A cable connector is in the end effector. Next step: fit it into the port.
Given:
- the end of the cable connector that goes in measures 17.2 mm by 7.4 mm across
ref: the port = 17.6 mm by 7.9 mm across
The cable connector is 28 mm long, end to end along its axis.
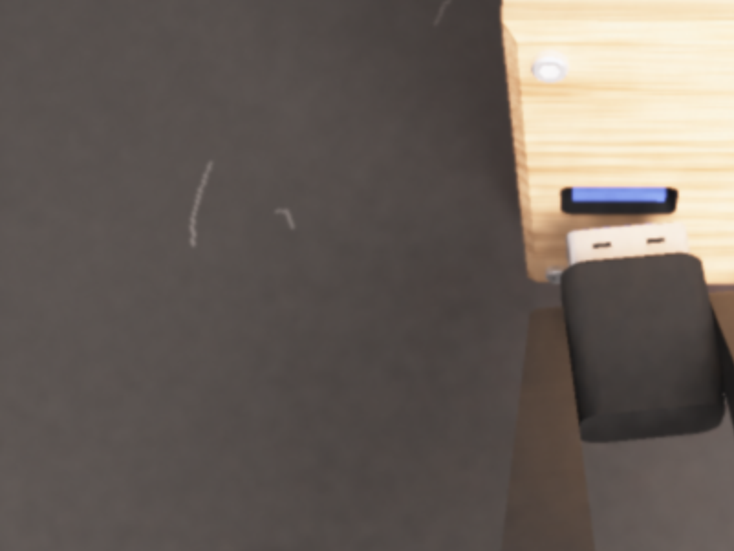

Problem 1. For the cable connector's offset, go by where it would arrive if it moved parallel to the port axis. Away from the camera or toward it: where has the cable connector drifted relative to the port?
Toward it

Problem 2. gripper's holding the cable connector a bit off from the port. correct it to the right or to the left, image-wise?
to the left

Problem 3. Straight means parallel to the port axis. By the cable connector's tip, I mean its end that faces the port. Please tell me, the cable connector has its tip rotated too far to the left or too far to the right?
Too far to the left.

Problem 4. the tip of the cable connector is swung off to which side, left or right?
left

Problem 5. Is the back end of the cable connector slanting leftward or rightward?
It slants rightward.
